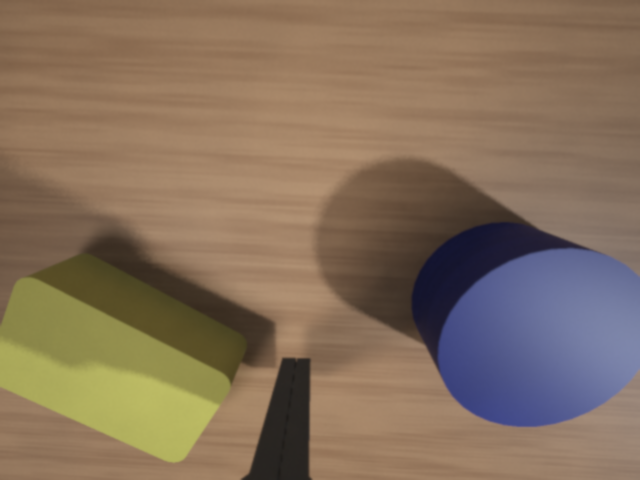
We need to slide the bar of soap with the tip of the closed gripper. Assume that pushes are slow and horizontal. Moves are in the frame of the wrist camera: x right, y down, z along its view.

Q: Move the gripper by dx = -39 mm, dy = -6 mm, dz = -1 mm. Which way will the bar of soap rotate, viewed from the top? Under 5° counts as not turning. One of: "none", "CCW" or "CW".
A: none
